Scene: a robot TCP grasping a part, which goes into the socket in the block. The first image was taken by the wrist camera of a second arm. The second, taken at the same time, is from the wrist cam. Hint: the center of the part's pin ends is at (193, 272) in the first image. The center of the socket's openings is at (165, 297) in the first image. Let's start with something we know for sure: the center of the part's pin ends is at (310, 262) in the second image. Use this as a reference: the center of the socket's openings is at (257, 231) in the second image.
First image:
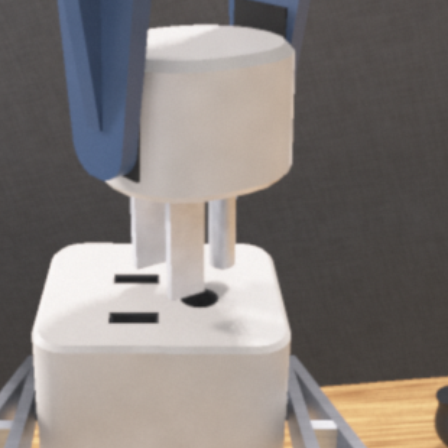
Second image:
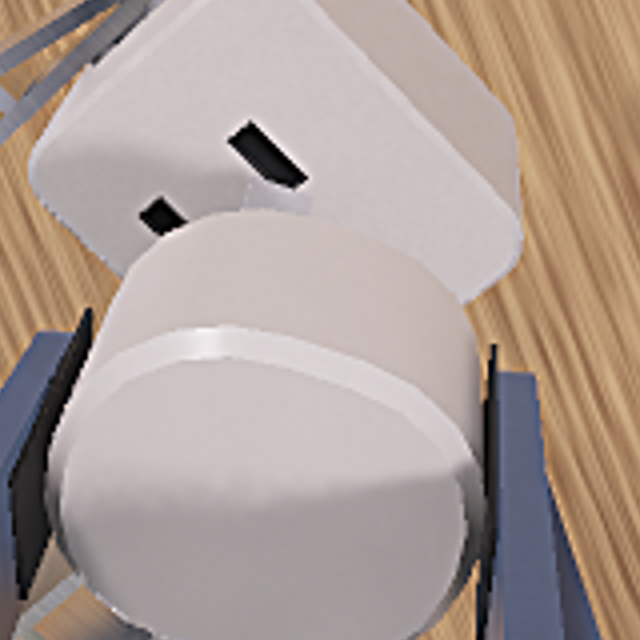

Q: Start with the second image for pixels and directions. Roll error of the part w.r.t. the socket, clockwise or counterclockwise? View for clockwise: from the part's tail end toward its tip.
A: Counterclockwise
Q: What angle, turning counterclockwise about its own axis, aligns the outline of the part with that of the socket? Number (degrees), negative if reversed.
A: -29
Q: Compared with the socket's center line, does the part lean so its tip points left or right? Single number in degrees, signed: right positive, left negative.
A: 0
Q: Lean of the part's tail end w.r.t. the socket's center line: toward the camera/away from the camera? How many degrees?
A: Toward, 2°
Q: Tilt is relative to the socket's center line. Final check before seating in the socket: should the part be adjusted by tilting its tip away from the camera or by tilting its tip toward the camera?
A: It should be adjusted by tilting its tip 2° toward the camera.
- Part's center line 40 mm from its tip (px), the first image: (191, 47)
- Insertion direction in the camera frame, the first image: [0.00, 0.94, 0.33]
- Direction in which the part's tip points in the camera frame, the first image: [0.02, 0.96, 0.29]
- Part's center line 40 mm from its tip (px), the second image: (262, 513)
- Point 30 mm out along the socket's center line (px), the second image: (208, 406)
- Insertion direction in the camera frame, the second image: [0.08, -0.43, 0.90]
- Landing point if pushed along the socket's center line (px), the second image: (313, 247)
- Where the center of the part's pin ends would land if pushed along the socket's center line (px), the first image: (193, 288)
